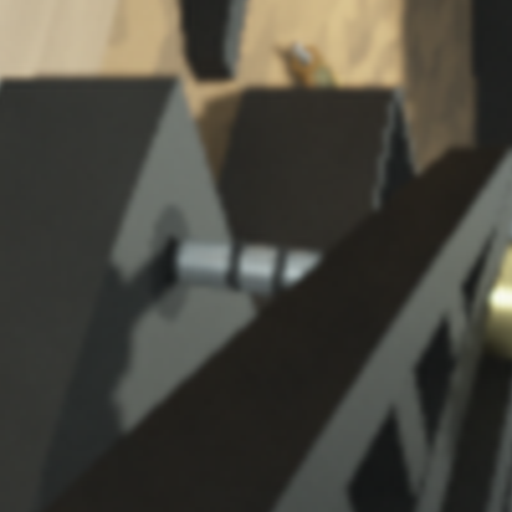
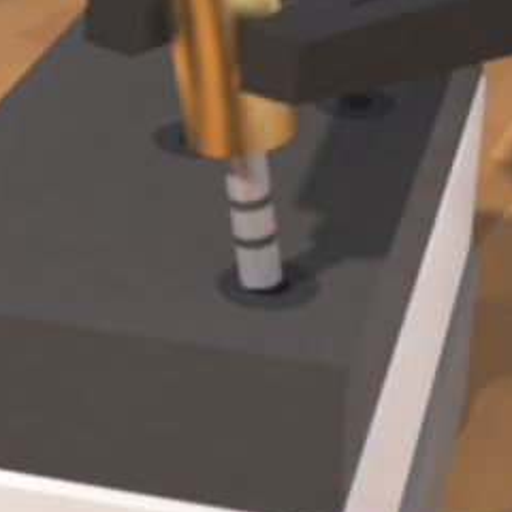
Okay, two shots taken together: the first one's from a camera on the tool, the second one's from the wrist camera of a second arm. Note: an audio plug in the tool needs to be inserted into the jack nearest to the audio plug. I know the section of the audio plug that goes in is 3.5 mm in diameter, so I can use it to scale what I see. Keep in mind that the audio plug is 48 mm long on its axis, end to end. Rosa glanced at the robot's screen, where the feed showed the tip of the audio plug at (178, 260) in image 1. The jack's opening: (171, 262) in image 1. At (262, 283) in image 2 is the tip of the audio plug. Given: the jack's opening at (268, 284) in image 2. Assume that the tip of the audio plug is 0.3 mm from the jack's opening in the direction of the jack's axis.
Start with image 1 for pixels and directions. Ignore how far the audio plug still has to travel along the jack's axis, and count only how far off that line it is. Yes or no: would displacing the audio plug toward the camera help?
Yes
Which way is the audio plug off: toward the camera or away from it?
Away from the camera, 0.7 mm.
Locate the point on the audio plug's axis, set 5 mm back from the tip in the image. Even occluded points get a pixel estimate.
(241, 267)
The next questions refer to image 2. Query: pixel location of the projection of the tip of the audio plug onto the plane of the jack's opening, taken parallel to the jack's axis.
(261, 287)
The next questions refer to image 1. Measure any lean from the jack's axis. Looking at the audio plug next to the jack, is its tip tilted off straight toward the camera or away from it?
Its tip is tilted off toward the camera.
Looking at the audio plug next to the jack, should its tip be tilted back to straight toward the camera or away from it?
Its tip should be tilted back away from the camera.
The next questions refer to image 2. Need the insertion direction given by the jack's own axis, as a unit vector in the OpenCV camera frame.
[-0.01, 0.88, 0.47]
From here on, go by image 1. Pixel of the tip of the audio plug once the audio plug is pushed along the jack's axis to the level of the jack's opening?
(174, 260)
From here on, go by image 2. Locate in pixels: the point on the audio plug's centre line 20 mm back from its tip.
(231, 64)
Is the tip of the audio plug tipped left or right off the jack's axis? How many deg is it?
right, 8.8°
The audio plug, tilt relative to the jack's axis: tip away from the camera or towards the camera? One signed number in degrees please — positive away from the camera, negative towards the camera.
-1.1
